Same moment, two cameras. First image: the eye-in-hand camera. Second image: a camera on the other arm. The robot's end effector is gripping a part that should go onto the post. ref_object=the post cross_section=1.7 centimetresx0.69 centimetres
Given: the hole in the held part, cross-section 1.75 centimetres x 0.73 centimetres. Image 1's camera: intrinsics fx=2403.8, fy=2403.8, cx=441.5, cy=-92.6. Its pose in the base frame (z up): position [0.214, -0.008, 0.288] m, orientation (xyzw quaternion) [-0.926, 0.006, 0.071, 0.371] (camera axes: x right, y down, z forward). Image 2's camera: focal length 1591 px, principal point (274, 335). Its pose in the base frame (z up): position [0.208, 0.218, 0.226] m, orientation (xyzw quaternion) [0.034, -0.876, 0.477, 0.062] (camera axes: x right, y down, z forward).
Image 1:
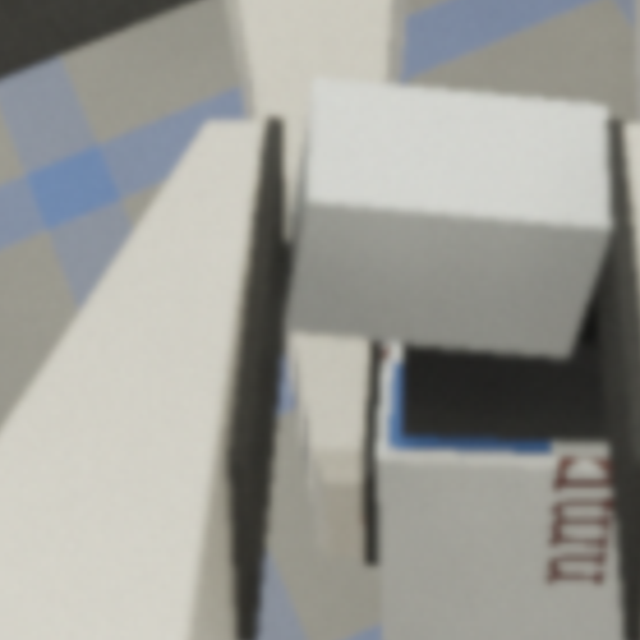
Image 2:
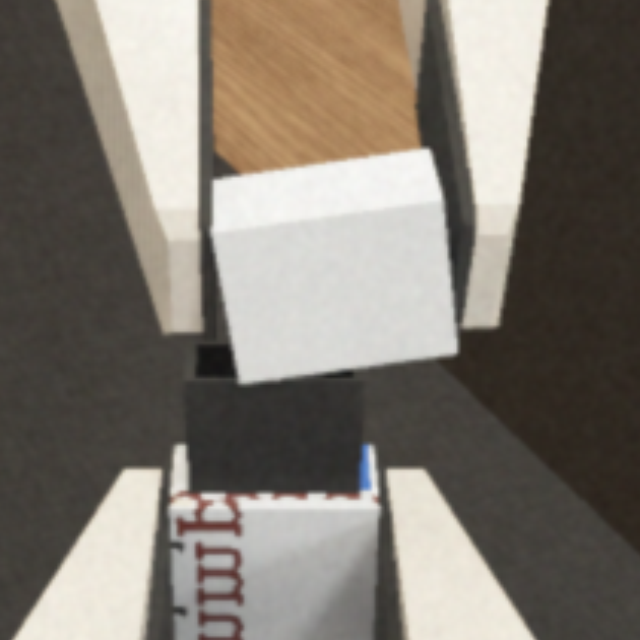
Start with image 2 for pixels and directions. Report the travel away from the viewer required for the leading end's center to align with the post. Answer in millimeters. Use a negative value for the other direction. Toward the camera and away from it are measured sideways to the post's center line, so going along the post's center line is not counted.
-0.3
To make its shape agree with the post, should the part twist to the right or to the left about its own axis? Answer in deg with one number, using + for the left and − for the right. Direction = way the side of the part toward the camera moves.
+2
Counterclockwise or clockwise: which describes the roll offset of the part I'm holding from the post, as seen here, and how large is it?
Counterclockwise, 2°.
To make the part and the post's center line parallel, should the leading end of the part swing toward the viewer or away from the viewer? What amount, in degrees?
0°
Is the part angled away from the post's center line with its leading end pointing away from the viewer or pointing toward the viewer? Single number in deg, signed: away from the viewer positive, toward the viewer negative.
0
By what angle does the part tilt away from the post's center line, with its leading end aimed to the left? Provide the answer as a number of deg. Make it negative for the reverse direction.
-8
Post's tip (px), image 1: (519, 305)
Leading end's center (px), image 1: (426, 286)
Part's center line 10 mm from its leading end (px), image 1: (447, 206)
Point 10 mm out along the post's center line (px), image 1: (522, 225)
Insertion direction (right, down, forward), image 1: [0.00, 0.68, 0.74]
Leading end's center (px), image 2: (344, 341)
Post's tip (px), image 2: (274, 360)
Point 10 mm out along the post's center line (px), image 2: (274, 269)
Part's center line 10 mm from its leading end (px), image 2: (331, 250)
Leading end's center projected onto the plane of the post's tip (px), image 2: (344, 360)
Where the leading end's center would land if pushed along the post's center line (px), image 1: (426, 303)
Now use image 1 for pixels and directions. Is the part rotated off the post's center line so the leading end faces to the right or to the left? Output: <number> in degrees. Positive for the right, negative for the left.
-8
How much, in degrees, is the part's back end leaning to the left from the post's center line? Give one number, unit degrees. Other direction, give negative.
-8
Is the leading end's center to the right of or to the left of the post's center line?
Left
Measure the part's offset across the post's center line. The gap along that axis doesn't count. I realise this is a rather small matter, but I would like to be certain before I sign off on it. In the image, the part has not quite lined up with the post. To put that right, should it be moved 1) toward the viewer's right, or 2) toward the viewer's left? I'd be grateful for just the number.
1
